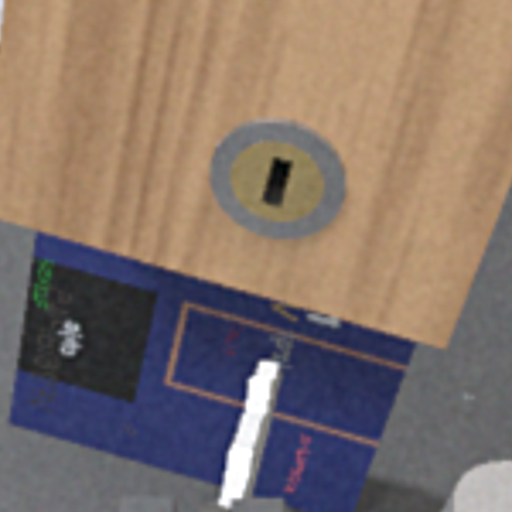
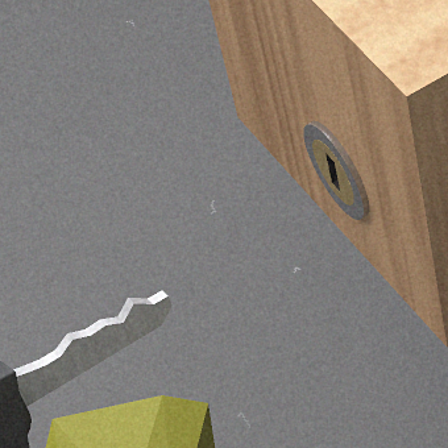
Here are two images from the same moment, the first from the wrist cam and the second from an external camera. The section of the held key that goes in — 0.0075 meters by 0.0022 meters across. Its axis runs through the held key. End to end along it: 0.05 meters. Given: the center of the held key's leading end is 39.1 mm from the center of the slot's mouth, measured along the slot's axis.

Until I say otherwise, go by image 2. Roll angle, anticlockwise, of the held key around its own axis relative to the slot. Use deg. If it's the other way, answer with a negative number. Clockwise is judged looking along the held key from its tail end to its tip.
+12
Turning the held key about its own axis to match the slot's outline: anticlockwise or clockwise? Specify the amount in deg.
Clockwise, 12°
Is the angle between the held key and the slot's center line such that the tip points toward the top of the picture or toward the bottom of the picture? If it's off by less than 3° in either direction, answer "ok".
ok
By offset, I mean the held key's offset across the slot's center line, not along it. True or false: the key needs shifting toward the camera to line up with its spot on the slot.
False
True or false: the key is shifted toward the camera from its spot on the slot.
True
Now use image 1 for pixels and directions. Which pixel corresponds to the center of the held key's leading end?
(269, 369)
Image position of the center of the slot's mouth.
(276, 182)
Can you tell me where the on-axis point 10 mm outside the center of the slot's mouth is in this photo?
(263, 223)
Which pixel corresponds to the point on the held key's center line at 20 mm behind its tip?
(239, 480)
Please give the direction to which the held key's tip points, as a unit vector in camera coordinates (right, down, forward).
[0.20, -0.70, 0.69]
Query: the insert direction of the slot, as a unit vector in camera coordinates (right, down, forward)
[0.21, -0.69, 0.70]
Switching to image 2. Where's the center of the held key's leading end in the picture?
(167, 297)
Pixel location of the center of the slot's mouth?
(333, 172)
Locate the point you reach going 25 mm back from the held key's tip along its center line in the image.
(44, 371)
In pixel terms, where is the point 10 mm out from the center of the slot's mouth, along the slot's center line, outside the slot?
(287, 198)
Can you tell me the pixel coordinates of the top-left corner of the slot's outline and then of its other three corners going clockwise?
(325, 152), (334, 161), (340, 192), (332, 182)
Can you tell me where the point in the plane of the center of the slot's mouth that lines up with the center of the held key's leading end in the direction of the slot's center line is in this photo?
(352, 191)
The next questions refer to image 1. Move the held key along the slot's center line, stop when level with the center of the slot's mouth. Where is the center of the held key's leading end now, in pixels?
(321, 192)
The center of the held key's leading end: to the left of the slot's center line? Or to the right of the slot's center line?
Right
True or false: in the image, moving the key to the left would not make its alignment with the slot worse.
True
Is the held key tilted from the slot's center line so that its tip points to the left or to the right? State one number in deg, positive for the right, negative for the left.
-1
